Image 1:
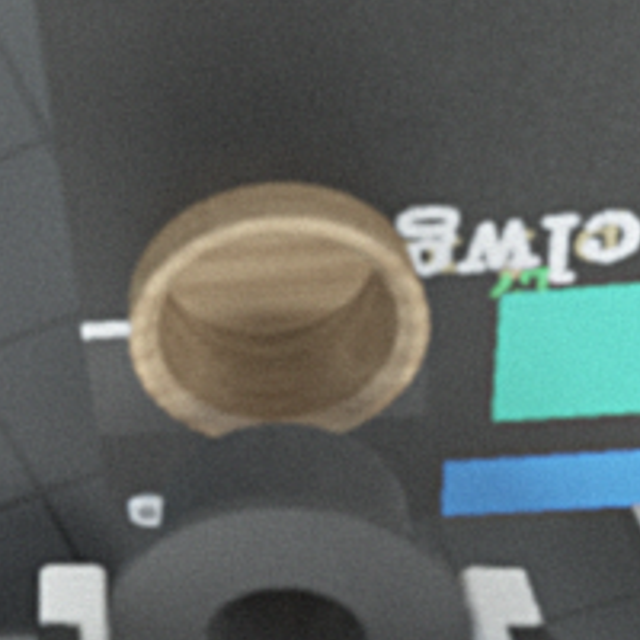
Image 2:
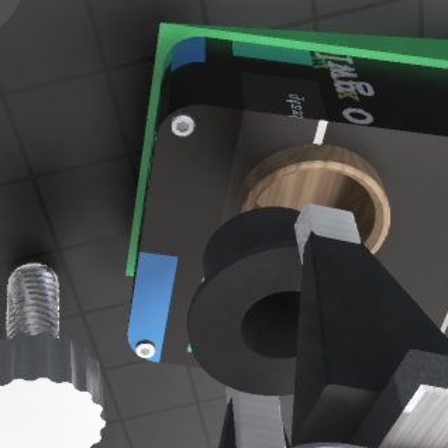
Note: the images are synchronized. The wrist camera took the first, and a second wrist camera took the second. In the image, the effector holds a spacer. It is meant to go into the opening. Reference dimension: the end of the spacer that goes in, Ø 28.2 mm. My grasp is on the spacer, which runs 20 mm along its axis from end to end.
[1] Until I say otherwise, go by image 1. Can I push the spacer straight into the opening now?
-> Not yet. Tilt the spacer's tail end 3 degrees to the right and 6 degrees away from the viewer, pivoting on its leading end. Shift the spacer 2.0 mm to the right and 12.5 mm toward the viewer. Then guide it straight in.
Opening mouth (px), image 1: (277, 340)
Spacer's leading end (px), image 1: (281, 518)
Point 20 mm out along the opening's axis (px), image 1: (292, 458)
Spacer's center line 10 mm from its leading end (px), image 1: (283, 579)
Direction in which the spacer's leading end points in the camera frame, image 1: [0.13, -0.53, 0.84]
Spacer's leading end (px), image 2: (267, 260)
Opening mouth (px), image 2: (314, 223)
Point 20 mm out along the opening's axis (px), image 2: (325, 282)
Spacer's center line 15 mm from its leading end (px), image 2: (280, 307)
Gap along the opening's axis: 16.9 mm
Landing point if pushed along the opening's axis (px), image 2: (262, 212)
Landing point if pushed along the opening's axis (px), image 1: (270, 418)
